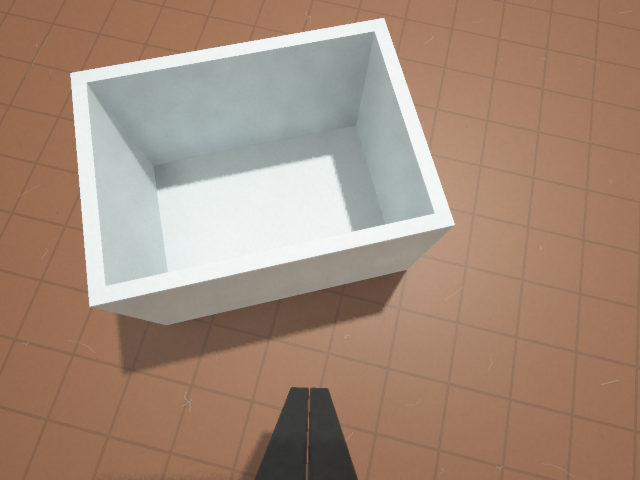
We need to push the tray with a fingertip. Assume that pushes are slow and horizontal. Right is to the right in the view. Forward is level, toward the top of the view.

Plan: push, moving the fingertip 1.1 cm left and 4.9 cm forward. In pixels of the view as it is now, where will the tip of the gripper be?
[267, 203]

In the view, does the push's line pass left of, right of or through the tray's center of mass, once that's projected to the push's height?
Through it

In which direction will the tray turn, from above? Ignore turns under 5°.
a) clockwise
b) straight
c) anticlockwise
b

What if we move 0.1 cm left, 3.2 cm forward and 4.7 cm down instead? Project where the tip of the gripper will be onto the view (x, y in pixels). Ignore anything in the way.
[306, 294]

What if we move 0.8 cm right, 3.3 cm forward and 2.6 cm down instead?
[333, 282]
